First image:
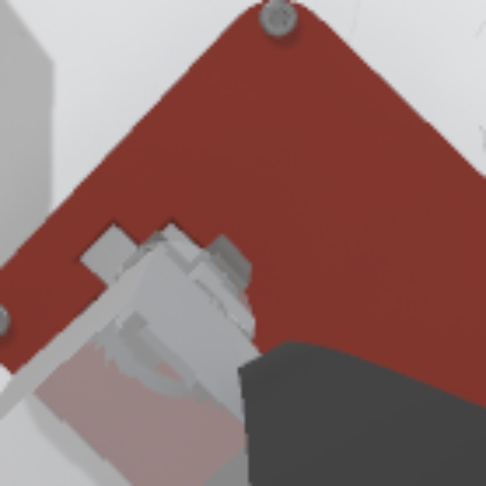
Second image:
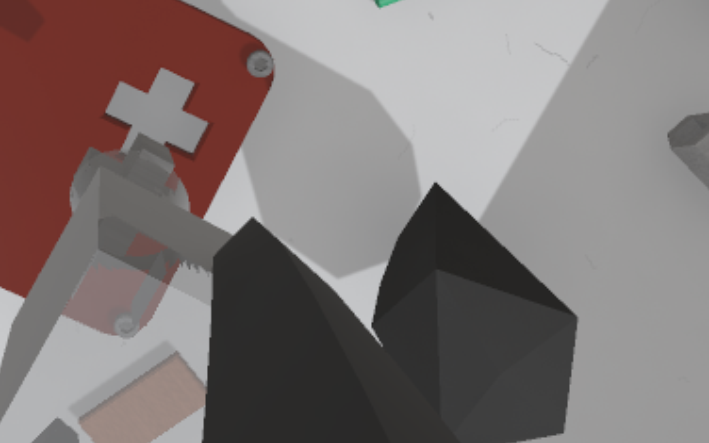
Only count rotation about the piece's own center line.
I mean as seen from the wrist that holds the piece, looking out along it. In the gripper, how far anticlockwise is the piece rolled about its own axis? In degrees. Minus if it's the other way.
+13
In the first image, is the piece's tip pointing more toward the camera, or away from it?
away
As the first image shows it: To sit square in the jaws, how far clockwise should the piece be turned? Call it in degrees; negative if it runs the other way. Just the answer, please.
+13
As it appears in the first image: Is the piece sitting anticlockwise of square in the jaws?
yes
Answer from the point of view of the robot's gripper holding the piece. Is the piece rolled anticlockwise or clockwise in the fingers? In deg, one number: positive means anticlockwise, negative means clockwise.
+13
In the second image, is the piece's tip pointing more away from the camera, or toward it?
away
